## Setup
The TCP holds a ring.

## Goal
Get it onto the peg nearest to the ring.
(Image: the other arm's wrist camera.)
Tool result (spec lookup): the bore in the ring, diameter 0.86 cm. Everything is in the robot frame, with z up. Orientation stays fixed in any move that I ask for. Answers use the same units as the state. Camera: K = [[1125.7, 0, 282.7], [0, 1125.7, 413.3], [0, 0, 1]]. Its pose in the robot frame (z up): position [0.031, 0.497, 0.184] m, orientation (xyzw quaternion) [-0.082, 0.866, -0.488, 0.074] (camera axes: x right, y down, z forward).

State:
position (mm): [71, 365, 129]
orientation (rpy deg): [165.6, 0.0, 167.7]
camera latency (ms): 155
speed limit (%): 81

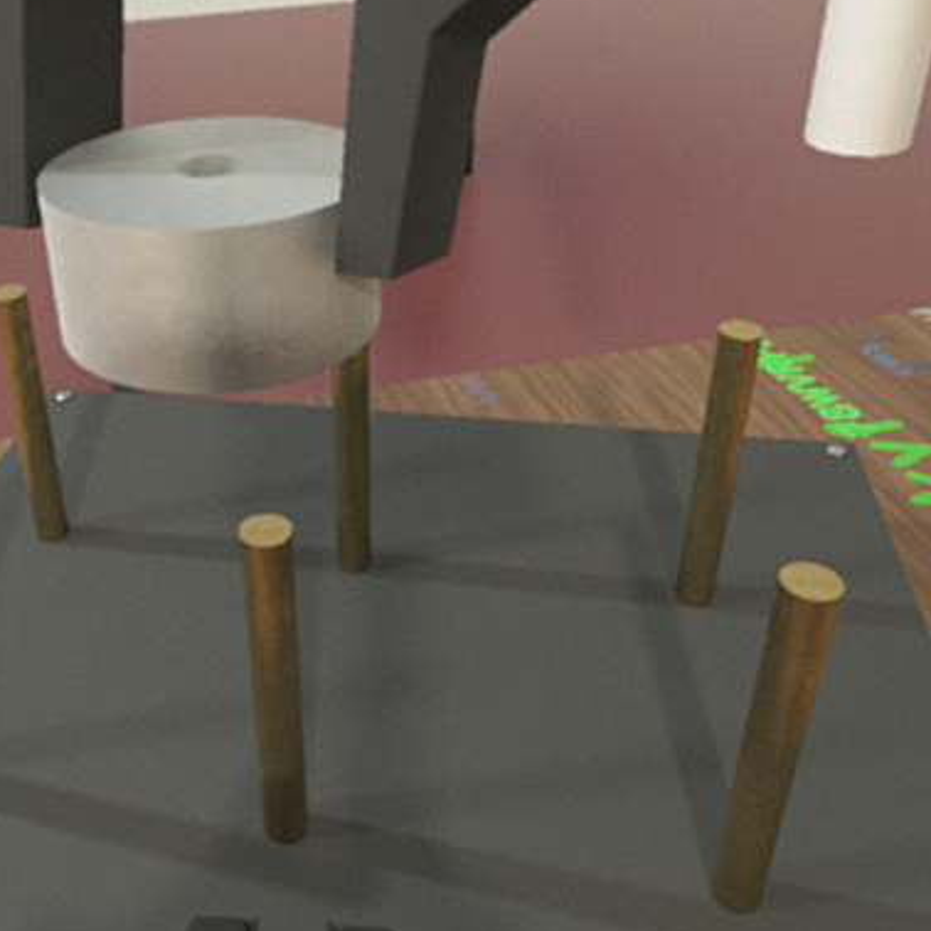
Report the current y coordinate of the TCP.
365 mm
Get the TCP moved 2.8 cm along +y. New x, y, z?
[71, 393, 129]
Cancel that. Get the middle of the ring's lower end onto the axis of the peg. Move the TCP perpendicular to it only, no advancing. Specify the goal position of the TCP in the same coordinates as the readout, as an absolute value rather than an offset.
[65, 372, 129]
